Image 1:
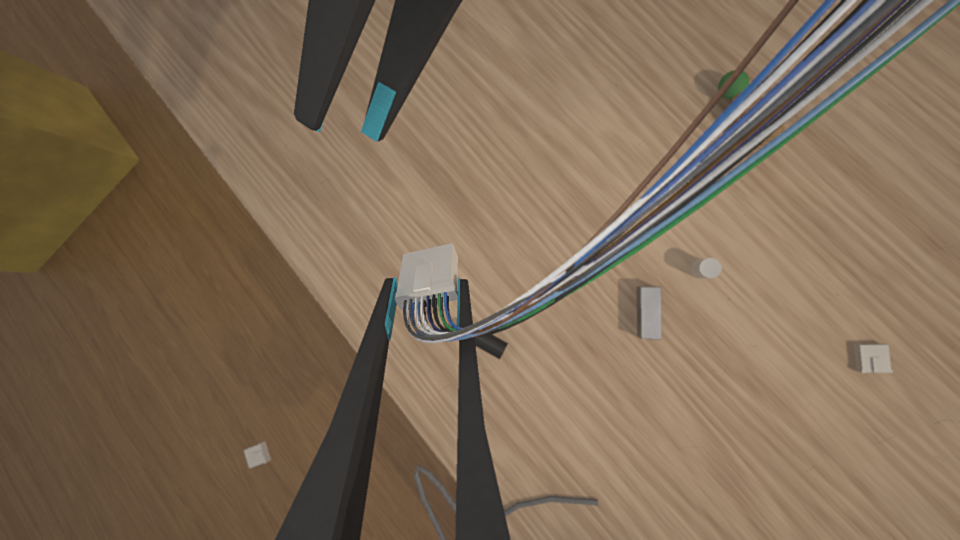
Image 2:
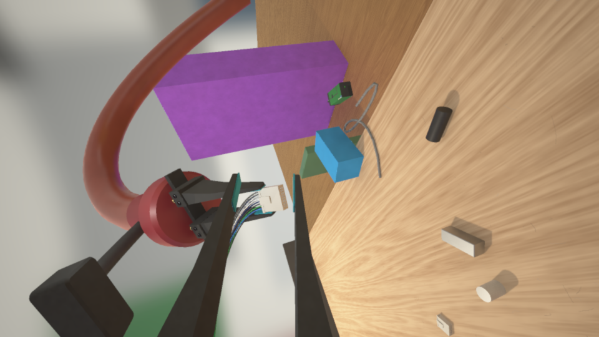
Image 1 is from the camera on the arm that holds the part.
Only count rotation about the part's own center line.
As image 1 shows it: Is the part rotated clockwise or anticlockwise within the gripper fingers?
Anticlockwise

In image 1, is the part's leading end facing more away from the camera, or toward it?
Away

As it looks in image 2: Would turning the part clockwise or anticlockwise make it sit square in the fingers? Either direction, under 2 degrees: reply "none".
Anticlockwise

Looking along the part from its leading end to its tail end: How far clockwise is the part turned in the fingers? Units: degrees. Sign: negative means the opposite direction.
18
